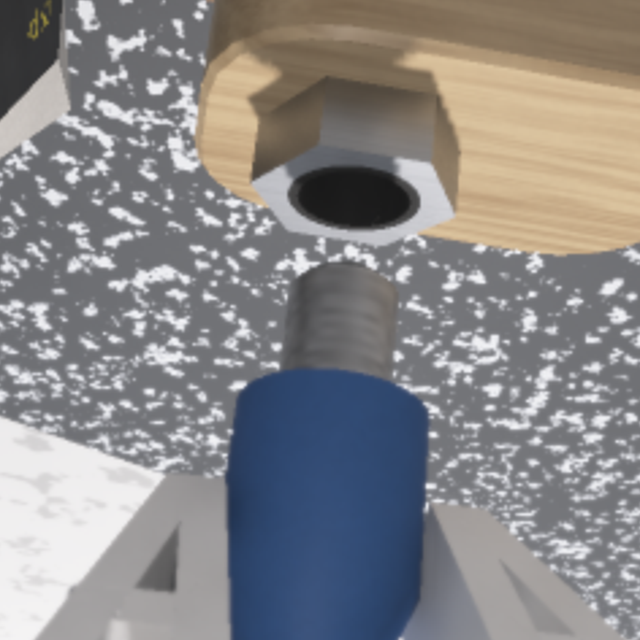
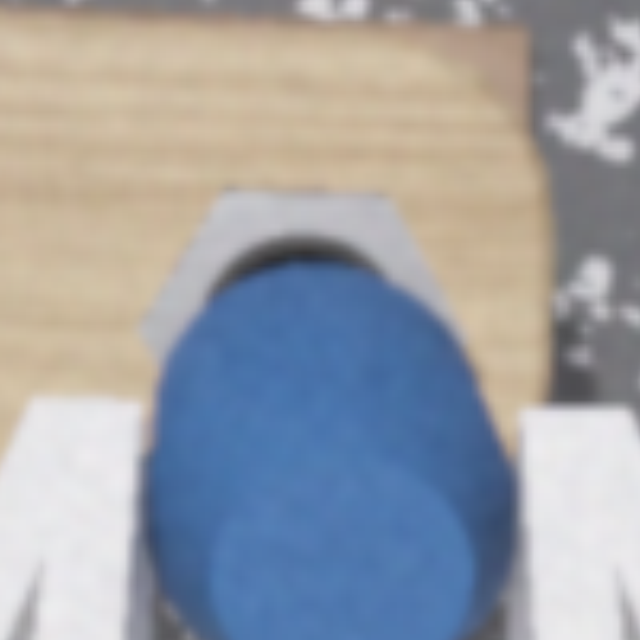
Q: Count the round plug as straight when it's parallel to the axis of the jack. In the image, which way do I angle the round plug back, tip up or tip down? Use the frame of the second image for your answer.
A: Tip down
